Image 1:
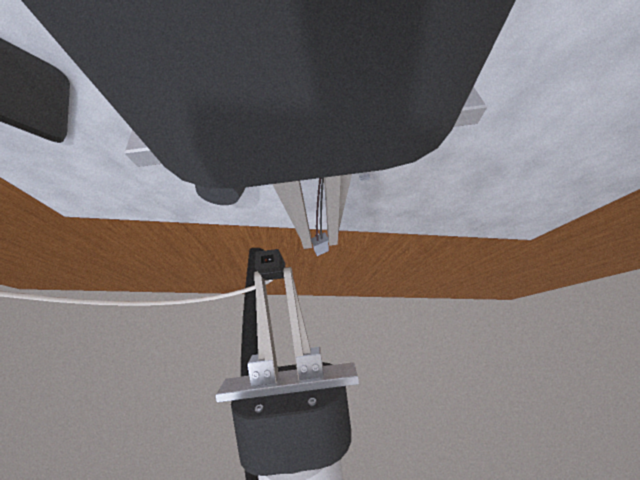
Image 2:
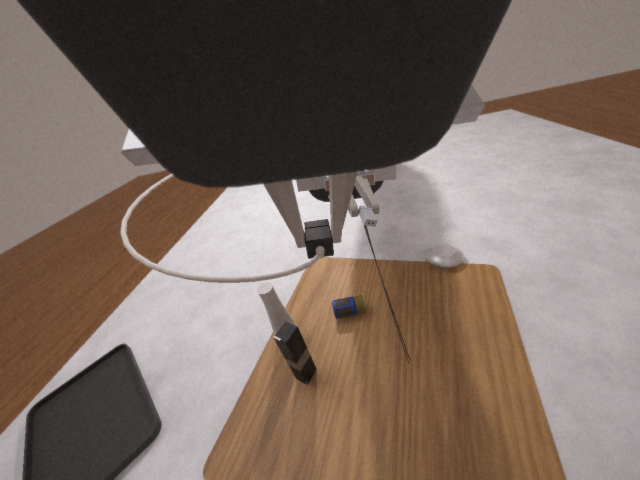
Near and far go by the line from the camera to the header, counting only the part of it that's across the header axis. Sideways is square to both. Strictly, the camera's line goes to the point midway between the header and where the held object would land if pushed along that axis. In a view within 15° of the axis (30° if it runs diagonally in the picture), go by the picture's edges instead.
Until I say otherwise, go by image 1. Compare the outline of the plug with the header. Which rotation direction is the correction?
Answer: Clockwise
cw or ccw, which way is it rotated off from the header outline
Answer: ccw
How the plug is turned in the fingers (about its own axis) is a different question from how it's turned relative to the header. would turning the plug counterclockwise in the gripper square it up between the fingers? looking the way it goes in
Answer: no
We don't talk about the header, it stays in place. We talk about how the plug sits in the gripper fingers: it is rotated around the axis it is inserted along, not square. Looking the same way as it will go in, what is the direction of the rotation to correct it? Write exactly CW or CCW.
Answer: CW
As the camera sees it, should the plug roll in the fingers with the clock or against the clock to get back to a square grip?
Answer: with the clock
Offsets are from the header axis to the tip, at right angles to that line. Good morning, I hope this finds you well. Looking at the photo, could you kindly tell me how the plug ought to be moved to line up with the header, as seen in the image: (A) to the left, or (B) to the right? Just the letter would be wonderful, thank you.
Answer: A
